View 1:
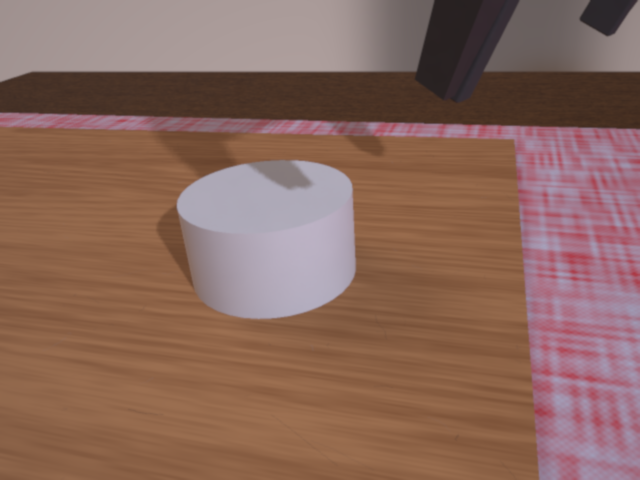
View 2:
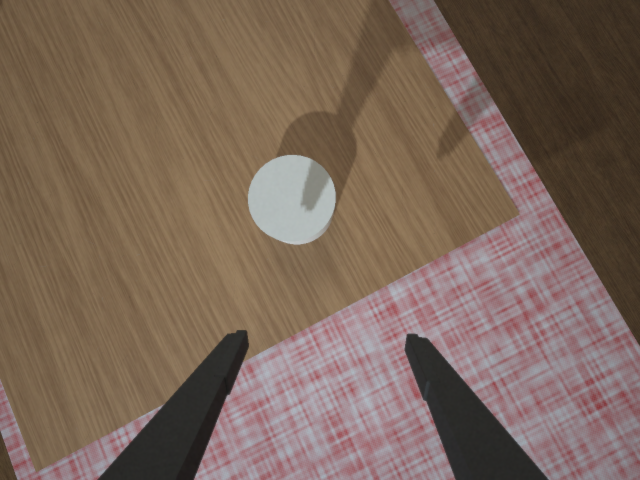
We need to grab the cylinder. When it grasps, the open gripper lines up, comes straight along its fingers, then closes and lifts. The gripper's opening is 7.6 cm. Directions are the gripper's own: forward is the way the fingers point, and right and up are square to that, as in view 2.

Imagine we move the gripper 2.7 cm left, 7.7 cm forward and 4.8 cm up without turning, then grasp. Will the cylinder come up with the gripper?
No.
